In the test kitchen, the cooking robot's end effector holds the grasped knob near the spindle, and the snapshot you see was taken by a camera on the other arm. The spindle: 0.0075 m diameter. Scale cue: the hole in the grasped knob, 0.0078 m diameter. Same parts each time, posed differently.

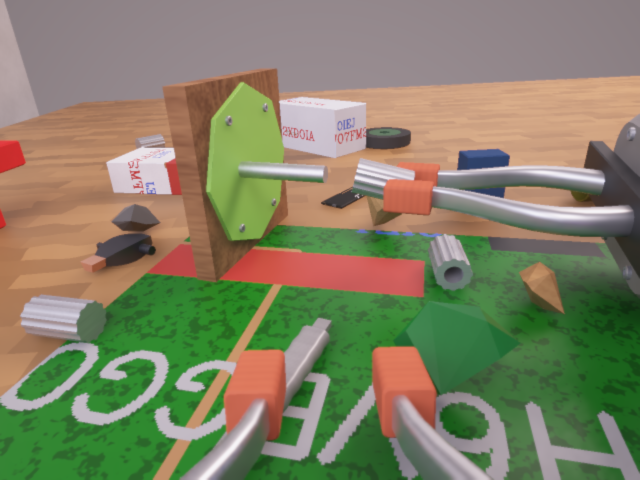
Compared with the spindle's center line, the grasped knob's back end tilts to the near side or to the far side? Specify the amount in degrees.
far side, 14°
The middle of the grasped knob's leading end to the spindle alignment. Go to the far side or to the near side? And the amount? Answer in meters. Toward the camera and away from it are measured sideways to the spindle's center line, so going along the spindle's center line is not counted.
near side, 0.0013 m
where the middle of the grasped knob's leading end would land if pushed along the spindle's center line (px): x=326, y=173

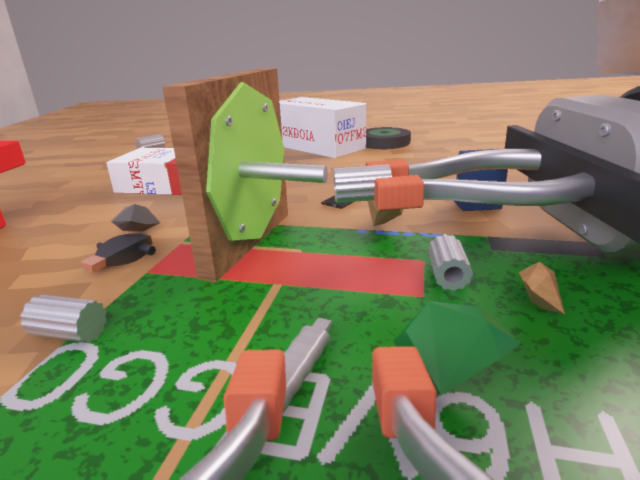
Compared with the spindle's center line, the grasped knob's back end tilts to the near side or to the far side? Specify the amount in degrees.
far side, 20°
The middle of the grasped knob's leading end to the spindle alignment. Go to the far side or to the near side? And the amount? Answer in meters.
near side, 0.0002 m
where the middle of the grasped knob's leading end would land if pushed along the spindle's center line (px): x=324, y=185

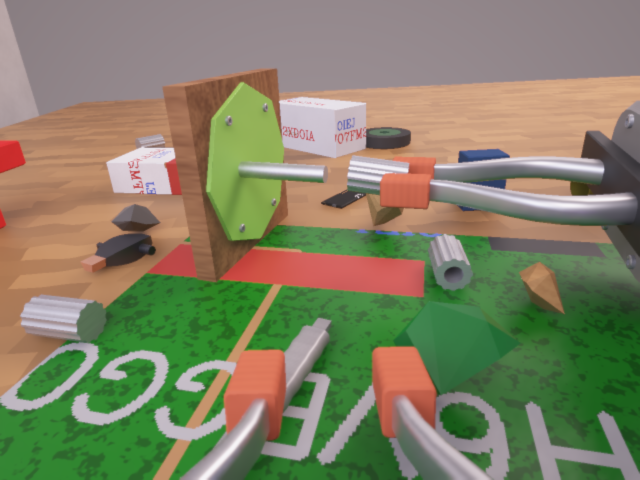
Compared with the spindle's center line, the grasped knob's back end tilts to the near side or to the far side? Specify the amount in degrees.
far side, 7°
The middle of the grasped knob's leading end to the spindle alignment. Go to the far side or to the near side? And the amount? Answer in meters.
far side, 0.0010 m
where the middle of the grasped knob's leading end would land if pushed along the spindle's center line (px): x=324, y=171

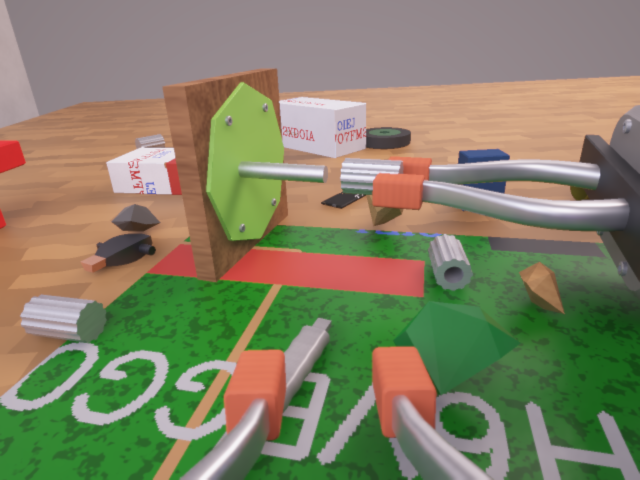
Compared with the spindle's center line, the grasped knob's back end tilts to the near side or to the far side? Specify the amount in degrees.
0°
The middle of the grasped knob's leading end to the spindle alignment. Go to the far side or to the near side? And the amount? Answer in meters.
0.0000 m
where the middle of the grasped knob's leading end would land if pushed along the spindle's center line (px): x=325, y=174

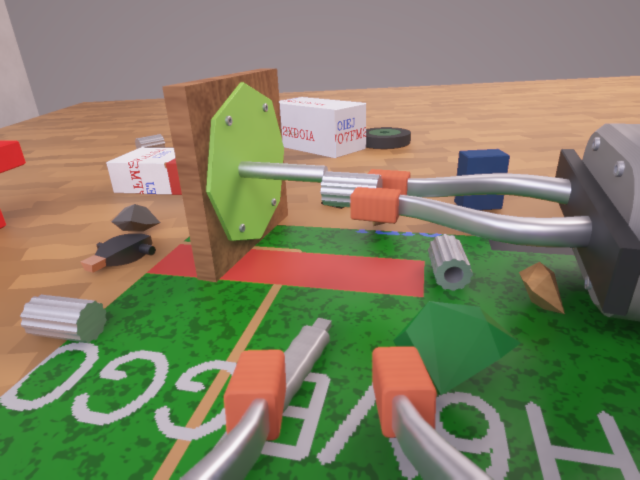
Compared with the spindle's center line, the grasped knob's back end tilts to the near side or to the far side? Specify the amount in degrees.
0°
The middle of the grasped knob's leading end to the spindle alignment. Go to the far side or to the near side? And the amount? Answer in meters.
near side, 0.0018 m
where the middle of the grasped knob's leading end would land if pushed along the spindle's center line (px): x=325, y=188
